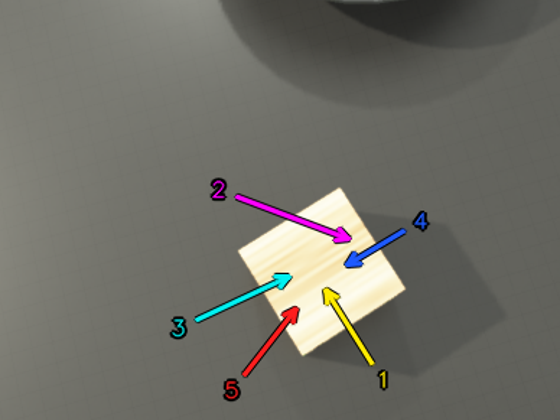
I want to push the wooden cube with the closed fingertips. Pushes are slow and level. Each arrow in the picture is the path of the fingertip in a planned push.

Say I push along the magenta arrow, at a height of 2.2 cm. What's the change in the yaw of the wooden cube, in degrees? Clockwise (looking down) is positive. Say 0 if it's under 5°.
26
